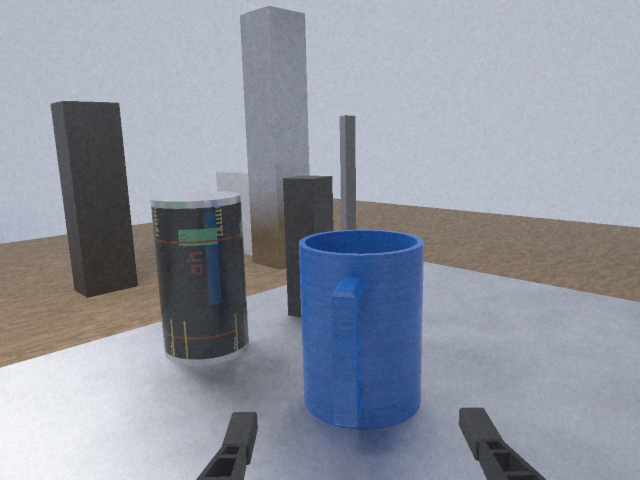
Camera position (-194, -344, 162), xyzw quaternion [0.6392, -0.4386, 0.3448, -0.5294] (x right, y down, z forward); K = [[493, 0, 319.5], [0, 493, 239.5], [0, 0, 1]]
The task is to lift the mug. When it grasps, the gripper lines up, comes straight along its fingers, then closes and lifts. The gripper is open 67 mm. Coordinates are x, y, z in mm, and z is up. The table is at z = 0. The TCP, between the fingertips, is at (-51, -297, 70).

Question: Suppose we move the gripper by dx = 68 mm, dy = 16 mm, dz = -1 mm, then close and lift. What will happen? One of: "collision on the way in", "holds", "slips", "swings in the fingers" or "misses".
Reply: misses

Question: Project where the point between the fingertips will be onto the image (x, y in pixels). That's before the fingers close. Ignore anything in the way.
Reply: (370, 338)

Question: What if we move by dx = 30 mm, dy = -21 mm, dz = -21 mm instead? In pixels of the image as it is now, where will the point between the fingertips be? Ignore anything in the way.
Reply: (435, 437)

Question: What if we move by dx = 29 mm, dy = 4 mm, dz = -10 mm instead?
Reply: (370, 400)

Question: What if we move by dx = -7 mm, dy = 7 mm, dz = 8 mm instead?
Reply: (329, 402)
